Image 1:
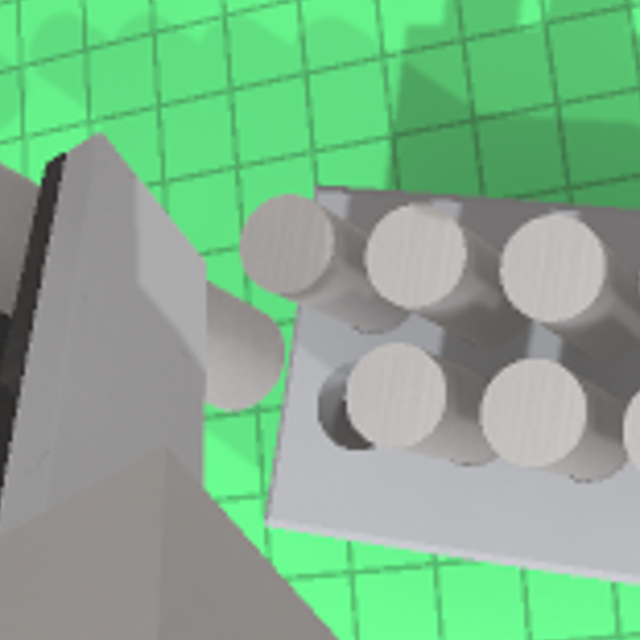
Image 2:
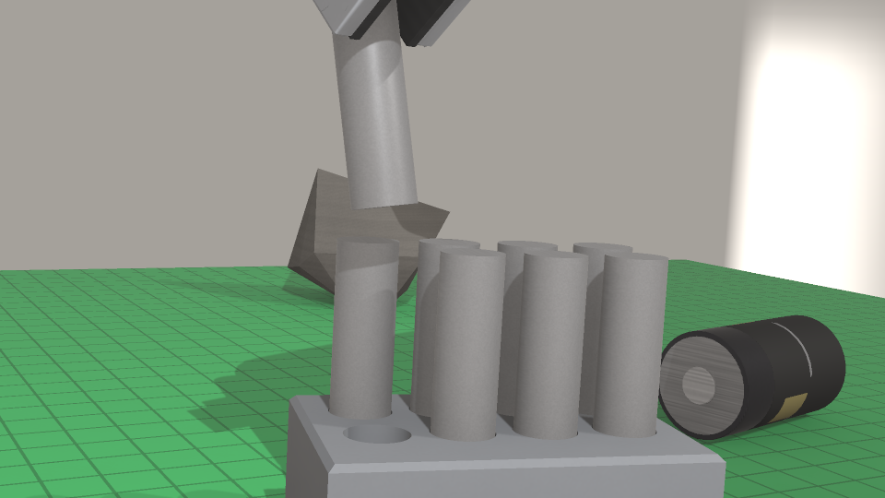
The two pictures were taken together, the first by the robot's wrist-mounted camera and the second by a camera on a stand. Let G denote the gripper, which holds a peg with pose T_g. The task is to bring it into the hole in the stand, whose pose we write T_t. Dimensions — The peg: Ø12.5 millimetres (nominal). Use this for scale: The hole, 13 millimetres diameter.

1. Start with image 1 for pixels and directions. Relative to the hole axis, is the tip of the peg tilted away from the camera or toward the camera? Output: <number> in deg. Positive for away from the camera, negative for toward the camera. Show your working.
Tip at [238, 359]
30 mm back along its center line: [91, 284]
If it were straight, that would be at [117, 322]
The difference has a component of 38.4 px away from the camera
At about 8.61 px/mm, that's 38.4 / 8.61 = 4.5 mm
Its rear end leans asin(4.5 / 30) = 9° that way, so its tip points toward the camera
Answer: -9
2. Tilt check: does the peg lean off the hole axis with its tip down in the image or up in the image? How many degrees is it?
Down, 6°
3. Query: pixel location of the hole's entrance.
[359, 405]
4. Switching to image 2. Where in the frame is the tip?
[384, 206]
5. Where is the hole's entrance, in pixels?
[377, 433]
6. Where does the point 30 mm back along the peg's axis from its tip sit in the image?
[367, 45]
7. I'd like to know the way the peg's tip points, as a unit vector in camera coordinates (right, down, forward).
[0.11, 0.99, 0.02]
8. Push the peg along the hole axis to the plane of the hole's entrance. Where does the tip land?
[373, 431]
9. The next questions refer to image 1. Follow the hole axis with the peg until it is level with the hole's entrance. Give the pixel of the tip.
[358, 395]
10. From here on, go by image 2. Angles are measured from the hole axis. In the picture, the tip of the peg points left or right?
right
